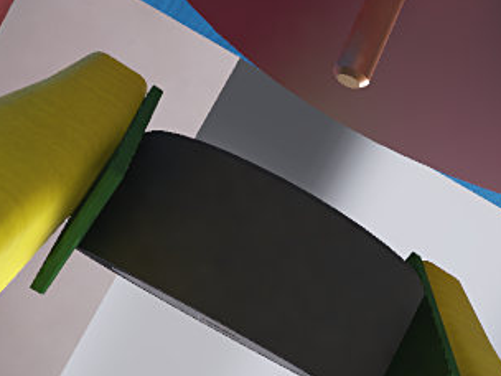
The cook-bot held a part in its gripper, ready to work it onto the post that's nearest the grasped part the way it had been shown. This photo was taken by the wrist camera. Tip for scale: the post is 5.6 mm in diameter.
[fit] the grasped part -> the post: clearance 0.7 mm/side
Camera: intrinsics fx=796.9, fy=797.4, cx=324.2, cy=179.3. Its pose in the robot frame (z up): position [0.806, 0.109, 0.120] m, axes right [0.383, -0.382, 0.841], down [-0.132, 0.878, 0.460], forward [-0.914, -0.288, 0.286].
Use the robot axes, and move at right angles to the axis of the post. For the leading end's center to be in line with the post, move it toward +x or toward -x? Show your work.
Move to the right ≈ 1.0 mm, along [0.27, 0.00, 0.96]
Move further from the camera ≈ -3.0 mm, along [-0.96, 0.00, 0.27]
x: 1.0 × 0.27 + -3.0 × -0.96 = 3.2 mm
Final answer: +x
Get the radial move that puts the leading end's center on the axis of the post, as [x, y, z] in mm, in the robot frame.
[3.2, 0.0, 0.1]
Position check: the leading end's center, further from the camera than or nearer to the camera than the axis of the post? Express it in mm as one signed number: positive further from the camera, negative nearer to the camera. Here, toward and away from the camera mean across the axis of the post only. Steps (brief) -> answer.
Leading end at (281, 216), post at (348, 81)
Gap along the axis ≈ 22.1 mm
Pushed straight on, it lands at (339, 86)
Its miss has a component of 8.2 px further from the camera
Scale that way ≈ 2.69 px/mm
Offset = 8.2 / 2.69 = 3.0 mm
Final answer: +3.0
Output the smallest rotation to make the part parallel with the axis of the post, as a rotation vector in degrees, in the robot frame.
[4, 0, -4]
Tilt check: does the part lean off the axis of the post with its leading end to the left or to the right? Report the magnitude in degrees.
right, 5°
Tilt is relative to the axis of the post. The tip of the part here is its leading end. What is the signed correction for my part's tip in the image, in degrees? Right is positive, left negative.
-5°
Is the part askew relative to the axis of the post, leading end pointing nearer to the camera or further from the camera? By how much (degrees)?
nearer, 2°
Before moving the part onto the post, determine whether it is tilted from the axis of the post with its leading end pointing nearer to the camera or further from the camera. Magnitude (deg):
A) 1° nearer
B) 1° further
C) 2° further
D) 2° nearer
D
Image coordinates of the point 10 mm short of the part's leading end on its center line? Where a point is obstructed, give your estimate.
(246, 277)
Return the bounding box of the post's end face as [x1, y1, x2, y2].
[336, 74, 360, 88]
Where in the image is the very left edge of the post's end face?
(336, 76)
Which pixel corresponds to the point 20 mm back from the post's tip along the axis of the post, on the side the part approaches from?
(295, 201)
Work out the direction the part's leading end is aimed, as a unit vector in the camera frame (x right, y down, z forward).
[0.47, -0.85, 0.25]
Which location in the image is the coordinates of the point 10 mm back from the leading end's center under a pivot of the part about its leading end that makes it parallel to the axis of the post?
(252, 280)
